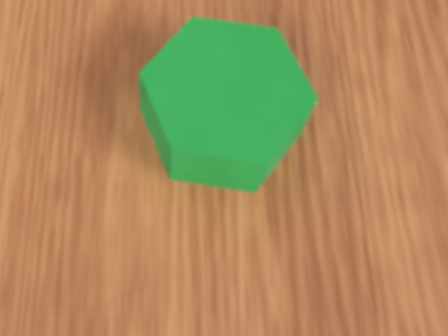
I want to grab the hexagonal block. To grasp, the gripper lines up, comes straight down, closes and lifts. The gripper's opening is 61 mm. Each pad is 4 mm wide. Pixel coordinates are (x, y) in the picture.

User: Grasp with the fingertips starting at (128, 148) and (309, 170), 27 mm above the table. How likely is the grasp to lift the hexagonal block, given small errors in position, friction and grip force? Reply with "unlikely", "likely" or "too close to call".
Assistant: too close to call
